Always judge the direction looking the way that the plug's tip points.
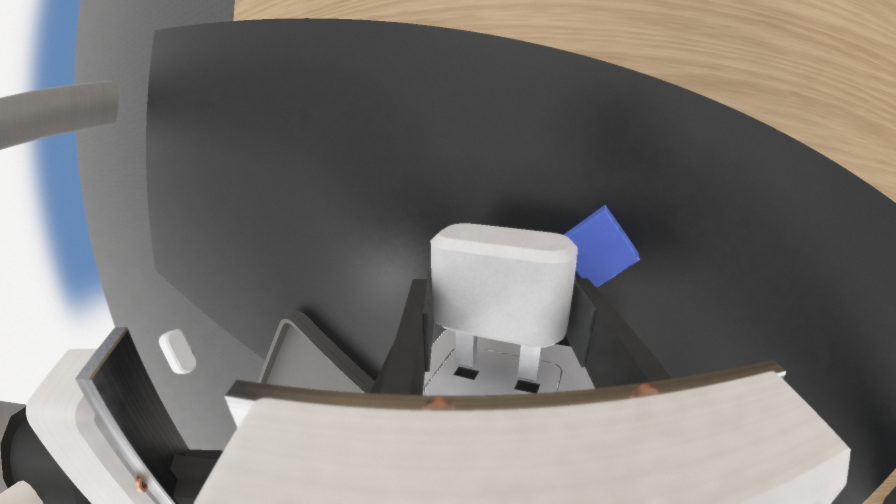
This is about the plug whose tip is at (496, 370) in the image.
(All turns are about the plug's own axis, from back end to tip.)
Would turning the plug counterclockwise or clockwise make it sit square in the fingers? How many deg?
23 degrees counterclockwise
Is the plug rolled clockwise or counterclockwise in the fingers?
clockwise
